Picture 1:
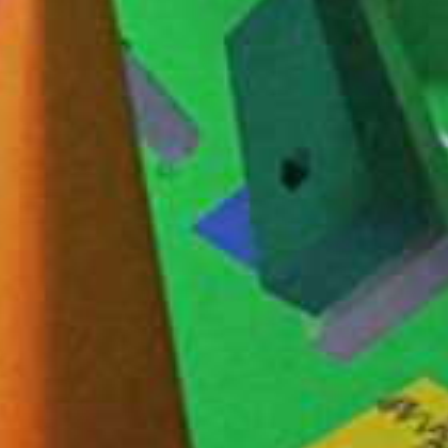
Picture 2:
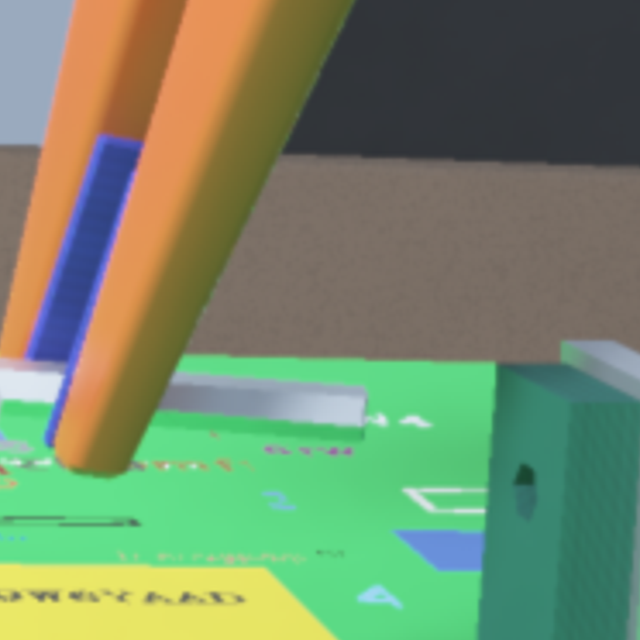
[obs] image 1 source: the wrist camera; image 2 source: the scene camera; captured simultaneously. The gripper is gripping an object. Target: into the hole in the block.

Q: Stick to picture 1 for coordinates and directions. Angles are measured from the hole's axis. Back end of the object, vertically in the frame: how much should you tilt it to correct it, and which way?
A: 16°, down
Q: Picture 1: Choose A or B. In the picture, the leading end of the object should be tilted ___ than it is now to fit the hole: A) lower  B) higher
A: B
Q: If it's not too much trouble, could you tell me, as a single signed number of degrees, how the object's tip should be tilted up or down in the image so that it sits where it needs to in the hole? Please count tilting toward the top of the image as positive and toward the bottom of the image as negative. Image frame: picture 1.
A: +16°
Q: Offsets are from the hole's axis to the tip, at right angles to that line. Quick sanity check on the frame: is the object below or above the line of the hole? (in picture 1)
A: Below
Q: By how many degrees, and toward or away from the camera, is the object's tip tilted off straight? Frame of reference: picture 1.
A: 12 degrees, away from the camera.
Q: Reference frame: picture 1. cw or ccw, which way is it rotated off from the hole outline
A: cw
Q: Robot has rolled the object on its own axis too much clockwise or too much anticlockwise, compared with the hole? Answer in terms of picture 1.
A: clockwise
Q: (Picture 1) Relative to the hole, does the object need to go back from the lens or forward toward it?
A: Back from the lens, 7 mm.
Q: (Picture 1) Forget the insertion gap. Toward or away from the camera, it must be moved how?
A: Away from the camera
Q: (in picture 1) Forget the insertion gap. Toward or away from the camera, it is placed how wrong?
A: Too much toward the camera
